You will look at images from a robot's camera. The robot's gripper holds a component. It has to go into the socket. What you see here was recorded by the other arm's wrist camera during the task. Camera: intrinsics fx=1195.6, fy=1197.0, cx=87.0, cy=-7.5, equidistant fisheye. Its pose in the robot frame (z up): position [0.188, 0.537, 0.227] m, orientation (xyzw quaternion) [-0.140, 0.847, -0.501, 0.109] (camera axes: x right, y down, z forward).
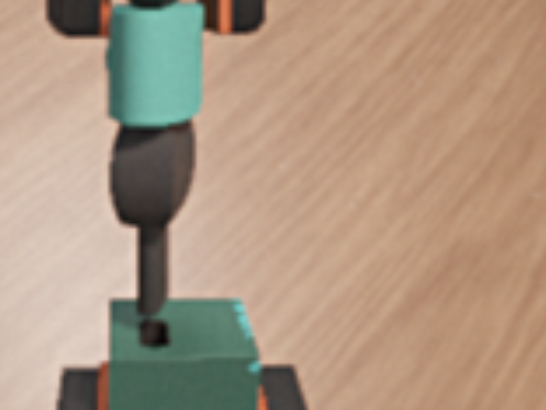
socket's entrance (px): [154, 332]
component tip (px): [153, 304]
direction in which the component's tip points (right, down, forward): [0.00, 1.00, 0.06]
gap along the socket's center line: 0.3 cm
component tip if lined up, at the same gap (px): [154, 315]
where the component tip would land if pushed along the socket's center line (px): [153, 321]
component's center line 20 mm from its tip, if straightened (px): [154, 169]

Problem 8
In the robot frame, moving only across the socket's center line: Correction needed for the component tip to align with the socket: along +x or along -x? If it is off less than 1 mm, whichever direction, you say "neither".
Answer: -x

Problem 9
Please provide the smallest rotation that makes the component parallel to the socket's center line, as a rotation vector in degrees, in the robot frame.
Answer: [0, 0, 0]

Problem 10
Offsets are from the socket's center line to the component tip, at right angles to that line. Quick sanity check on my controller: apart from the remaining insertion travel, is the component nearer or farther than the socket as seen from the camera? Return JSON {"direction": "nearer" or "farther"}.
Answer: {"direction": "farther"}

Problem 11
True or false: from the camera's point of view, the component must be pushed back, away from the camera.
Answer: False

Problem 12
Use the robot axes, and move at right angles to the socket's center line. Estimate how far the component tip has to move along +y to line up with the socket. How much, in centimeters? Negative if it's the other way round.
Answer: 0.4

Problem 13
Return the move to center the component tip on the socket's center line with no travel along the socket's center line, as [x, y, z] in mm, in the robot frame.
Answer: [-1.6, 4.3, 2.1]
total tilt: 0°
